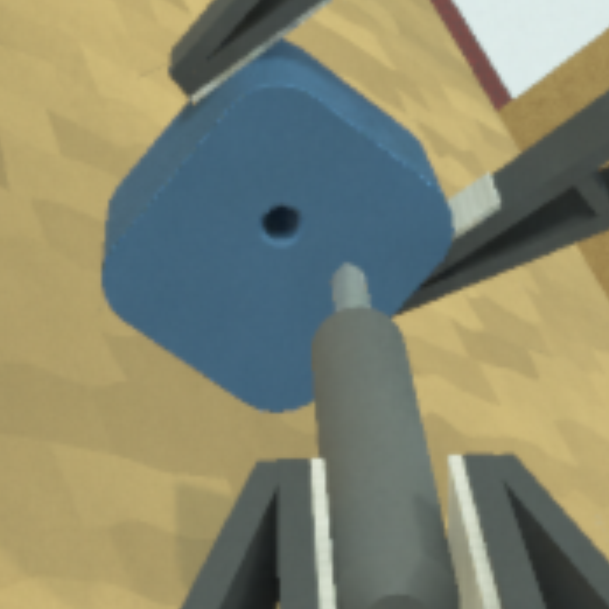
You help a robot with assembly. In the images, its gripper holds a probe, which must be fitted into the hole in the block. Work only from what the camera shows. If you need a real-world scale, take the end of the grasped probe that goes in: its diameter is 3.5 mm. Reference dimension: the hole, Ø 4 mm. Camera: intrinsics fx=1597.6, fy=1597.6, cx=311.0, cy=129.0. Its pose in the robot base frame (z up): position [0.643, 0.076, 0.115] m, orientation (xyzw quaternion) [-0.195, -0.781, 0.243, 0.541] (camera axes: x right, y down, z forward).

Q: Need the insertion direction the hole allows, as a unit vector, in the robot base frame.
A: [-0.87, -0.48, -0.14]

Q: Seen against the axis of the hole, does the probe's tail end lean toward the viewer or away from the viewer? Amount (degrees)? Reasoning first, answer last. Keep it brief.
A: If it were straight, the probe would be seen about 25° from end-on
It's seen about 20° from end-on
Its tail end leans 25 - 20 = 5° toward the viewer, so its tip points away from the viewer
So: 5 degrees toward

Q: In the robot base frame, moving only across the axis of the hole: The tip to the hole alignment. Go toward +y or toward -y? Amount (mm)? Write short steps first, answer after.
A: Move to the right ≈ -5.8 mm, along [-0.35, 0.38, 0.85]
Move away from the viewer ≈ -0.8 mm, along [-0.35, 0.79, -0.50]
y: -5.8 × 0.38 + -0.8 × 0.79 = -2.8 mm
So: 2.8 mm -y

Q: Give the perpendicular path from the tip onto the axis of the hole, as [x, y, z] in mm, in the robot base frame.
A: [2.3, -2.8, -4.6]

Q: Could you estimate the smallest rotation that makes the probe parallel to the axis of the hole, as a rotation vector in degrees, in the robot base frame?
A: [-1, 0, 5]

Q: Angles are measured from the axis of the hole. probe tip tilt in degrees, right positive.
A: 2

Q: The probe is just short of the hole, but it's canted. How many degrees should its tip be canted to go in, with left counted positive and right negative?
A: +2°

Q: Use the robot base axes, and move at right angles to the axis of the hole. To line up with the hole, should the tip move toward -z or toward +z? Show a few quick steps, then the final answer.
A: Move to the right ≈ -5.8 mm, along [-0.35, 0.38, 0.85]
Move away from the viewer ≈ -0.8 mm, along [-0.35, 0.79, -0.50]
z: -5.8 × 0.85 + -0.8 × -0.5 = -4.5 mm
So: -z
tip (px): (346,264)
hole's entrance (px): (281,225)
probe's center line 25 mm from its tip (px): (360,363)
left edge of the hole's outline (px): (263,229)
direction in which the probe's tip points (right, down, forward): [-0.03, -0.26, 0.96]
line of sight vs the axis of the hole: 23 degrees
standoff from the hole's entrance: 11.6 mm
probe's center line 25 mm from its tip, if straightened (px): (376,382)
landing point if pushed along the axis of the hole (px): (334,220)
